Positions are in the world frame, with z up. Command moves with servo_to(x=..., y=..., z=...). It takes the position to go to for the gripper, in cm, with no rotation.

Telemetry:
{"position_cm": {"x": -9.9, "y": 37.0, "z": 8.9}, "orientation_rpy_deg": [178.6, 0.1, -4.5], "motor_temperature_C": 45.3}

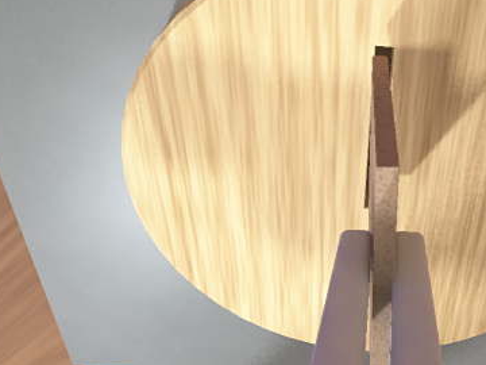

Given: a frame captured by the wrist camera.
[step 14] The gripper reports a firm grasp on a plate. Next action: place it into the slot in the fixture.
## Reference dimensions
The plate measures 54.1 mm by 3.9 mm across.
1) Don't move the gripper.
servo_to(x=-9.9, y=37.0, z=8.9)

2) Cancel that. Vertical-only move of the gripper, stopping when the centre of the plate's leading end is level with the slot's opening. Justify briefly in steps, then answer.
Now at {"x": -9.9, "y": 37.0, "z": 8.9}
Move by {"x": 0.0, "y": 0.0, "z": -1.0}
x: -9.9 + 0.0 = -9.9
y: 37.0 + 0.0 = 37.0
z: 8.9 - 1.0 = 7.9
=> servo_to(x=-9.9, y=37.0, z=7.9)
